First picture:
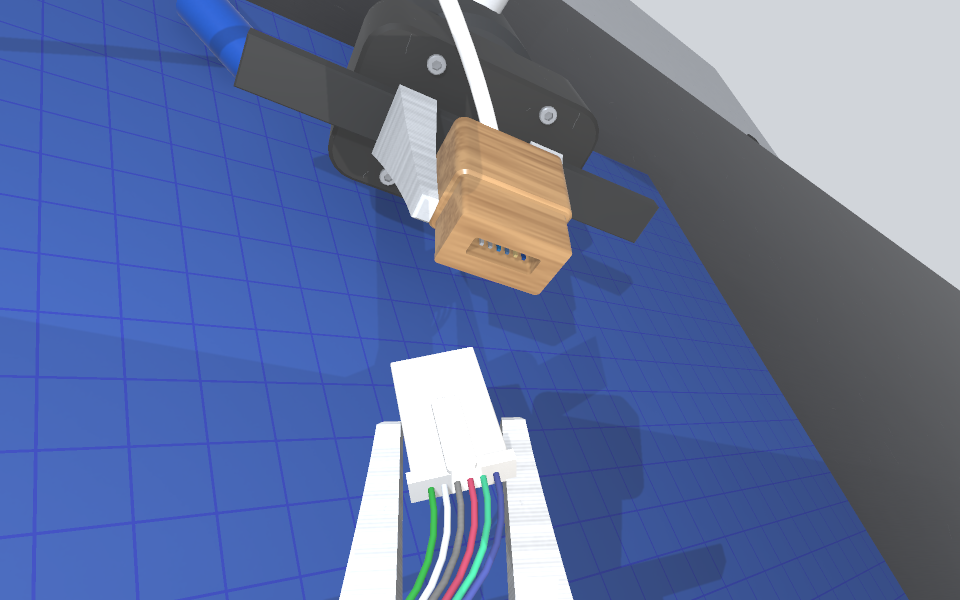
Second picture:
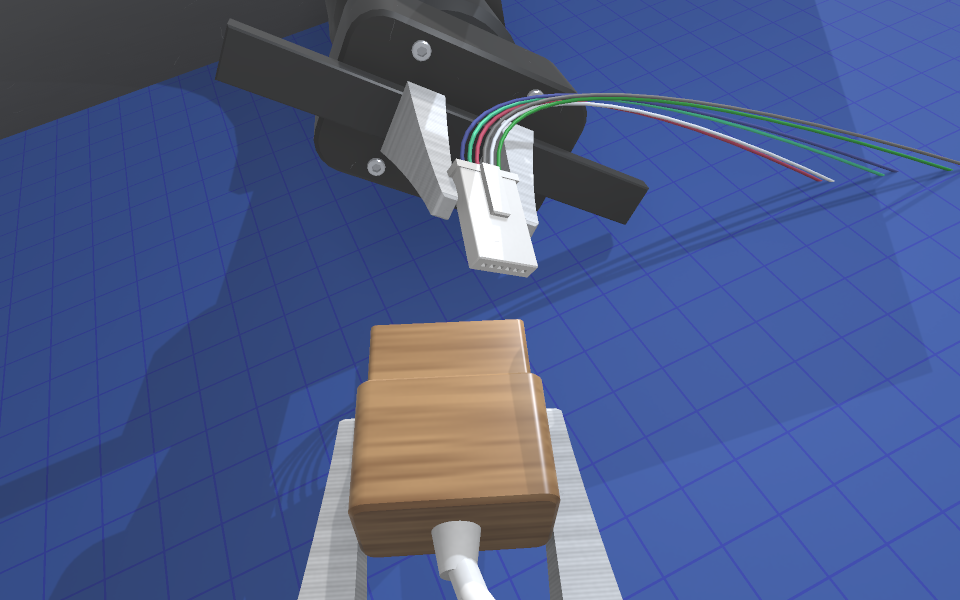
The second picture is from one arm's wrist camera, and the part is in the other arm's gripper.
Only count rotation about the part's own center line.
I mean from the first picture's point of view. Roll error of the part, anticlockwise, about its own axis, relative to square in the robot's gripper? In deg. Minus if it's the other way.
+3
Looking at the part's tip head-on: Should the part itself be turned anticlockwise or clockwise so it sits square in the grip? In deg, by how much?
anticlockwise, 3 degrees
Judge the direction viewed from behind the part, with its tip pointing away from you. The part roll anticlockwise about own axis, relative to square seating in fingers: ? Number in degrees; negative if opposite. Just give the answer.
+3
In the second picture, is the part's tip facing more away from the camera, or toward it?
toward
